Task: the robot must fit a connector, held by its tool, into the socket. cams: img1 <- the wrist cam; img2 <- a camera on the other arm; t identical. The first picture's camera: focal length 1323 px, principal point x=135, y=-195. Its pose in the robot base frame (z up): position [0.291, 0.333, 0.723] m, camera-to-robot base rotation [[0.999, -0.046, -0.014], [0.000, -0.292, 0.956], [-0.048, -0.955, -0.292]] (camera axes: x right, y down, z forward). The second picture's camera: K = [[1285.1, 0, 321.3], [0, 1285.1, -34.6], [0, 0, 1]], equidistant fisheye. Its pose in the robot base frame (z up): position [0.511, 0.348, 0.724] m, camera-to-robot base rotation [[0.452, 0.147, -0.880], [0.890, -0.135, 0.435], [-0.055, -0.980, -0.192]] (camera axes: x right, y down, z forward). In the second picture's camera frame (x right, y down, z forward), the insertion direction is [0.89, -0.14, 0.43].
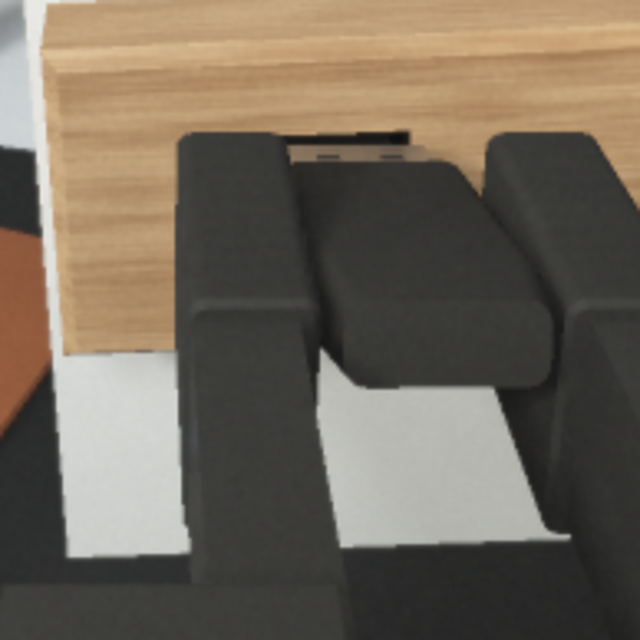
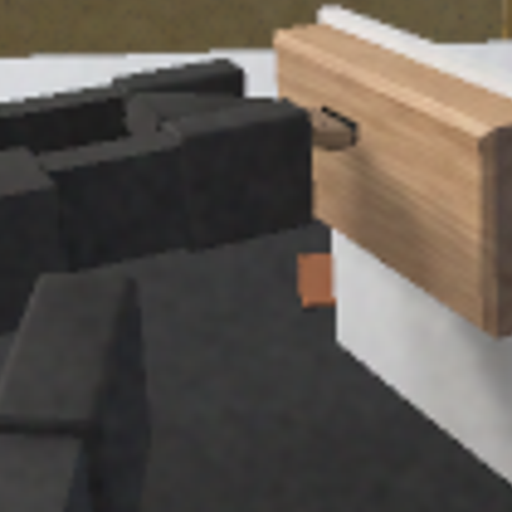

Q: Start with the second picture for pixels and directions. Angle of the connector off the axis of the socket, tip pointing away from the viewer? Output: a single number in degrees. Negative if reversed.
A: 6.2
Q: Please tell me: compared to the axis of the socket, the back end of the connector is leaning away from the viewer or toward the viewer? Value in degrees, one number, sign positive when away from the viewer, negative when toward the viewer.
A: -6.2
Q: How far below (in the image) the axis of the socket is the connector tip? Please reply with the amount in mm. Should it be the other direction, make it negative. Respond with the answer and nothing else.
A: 0.6
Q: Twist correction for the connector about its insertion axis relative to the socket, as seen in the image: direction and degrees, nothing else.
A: counterclockwise 2.8°
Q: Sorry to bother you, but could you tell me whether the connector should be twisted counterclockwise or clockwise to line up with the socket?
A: Counterclockwise
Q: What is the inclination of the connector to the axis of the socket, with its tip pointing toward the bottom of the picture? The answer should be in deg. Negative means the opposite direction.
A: 12.4
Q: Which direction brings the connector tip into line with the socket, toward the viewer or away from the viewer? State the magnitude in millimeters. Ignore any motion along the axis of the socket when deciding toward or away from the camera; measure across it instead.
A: 1.2 mm away
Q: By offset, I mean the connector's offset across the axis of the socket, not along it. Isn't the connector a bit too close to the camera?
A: Yes
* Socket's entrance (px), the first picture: x=336, y=156
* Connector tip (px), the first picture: x=352, y=166
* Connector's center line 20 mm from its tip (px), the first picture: x=394, y=243
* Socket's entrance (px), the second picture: x=339, y=126
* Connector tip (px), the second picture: x=334, y=130
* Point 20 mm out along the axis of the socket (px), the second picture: x=241, y=147
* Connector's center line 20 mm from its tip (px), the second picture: x=237, y=126
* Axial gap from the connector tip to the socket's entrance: 1.8 mm
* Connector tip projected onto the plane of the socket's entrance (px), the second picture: x=342, y=128
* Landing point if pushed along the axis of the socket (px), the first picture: x=349, y=156
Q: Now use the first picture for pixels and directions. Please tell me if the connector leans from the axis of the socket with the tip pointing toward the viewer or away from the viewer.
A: Away
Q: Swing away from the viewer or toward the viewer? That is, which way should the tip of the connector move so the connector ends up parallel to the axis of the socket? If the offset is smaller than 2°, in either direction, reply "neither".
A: Toward
